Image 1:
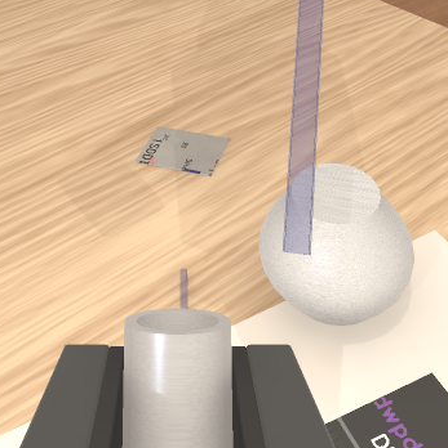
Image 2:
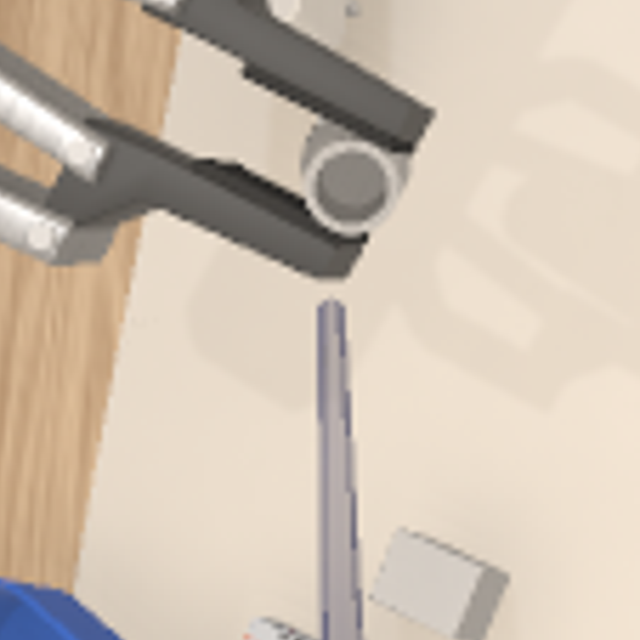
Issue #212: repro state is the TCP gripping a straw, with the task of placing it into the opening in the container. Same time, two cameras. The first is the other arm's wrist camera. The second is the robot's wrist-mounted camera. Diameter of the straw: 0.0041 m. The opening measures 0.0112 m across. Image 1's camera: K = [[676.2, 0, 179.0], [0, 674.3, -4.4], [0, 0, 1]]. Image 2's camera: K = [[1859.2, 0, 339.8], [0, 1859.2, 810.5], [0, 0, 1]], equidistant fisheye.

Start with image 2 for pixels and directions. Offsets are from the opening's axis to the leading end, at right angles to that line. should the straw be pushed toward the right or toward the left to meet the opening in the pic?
toward the right
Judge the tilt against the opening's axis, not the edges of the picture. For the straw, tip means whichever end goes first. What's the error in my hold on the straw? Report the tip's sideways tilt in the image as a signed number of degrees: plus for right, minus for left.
-2°
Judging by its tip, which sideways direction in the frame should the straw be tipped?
Right
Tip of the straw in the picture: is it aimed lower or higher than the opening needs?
higher
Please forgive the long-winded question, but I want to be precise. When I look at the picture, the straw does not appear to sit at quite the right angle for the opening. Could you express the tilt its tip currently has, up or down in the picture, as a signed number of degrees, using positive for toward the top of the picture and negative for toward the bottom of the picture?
+9°
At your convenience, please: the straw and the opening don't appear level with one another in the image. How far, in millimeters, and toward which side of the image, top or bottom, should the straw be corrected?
Toward the top, 18.1 mm
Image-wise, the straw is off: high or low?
Low
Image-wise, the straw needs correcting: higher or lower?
Higher
